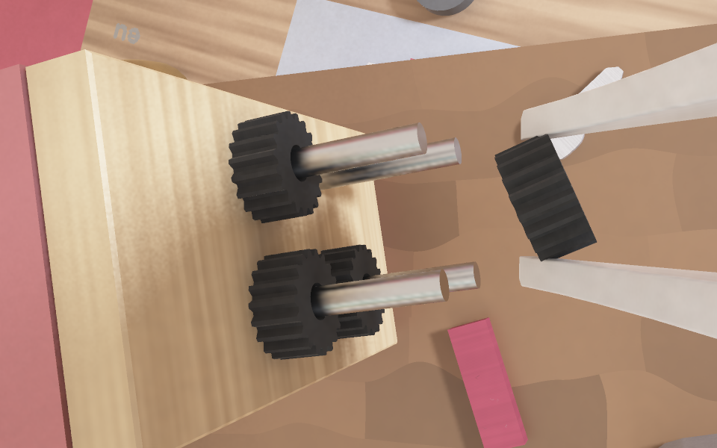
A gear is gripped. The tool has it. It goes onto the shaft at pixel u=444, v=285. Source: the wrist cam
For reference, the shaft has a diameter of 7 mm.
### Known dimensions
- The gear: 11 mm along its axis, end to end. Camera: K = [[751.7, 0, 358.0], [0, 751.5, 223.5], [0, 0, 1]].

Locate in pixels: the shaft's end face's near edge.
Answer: (440, 286)

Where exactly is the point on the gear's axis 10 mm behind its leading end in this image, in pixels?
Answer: (565, 189)

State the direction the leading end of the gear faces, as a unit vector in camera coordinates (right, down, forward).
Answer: [-0.88, 0.40, 0.27]

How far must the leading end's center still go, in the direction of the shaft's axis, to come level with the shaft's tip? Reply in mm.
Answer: 18.3 mm

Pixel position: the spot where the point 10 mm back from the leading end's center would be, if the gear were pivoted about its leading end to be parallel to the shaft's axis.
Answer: (568, 201)

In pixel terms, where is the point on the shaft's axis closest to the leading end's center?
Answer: (529, 274)

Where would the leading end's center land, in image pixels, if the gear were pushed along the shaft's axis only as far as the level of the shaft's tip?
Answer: (434, 222)

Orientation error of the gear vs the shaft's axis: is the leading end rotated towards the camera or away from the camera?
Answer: towards

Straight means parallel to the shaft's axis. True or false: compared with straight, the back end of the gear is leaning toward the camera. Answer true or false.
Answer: false

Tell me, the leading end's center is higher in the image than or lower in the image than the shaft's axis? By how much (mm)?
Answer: higher, 13.6 mm

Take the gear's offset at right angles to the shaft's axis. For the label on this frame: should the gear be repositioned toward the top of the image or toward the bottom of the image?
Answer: Bottom

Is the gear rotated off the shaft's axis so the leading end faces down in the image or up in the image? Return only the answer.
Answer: down

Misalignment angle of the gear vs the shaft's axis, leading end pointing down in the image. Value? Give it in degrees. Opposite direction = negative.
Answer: 15
